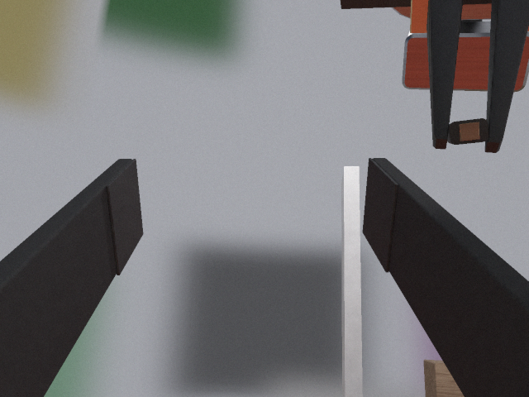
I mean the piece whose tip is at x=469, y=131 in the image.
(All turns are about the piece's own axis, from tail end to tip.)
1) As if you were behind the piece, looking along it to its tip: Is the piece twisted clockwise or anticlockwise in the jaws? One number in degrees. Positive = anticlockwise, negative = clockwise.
-11

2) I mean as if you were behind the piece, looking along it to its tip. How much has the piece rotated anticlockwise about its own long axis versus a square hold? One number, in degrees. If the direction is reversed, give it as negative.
-11

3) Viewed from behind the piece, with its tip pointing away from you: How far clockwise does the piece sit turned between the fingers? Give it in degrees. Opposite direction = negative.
11
